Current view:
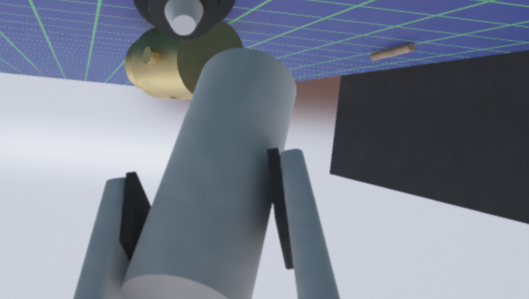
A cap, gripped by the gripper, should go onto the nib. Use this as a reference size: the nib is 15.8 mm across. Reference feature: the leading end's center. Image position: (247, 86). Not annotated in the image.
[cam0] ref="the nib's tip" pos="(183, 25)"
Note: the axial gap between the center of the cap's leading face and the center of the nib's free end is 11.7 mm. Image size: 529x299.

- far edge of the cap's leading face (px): (247, 121)
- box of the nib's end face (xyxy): [171, 14, 195, 35]
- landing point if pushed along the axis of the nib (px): (244, 50)
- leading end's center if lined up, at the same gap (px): (183, 60)
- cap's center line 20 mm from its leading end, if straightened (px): (254, 160)
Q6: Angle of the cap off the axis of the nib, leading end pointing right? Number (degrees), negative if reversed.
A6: 14
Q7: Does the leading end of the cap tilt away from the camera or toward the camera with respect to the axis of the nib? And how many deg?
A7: toward, 1°
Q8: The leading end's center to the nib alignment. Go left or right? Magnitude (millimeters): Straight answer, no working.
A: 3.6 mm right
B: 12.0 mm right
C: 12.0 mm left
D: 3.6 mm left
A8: C
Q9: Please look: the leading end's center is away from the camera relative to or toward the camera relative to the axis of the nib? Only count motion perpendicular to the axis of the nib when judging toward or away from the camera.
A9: away
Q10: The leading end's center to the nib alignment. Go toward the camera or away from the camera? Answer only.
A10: toward
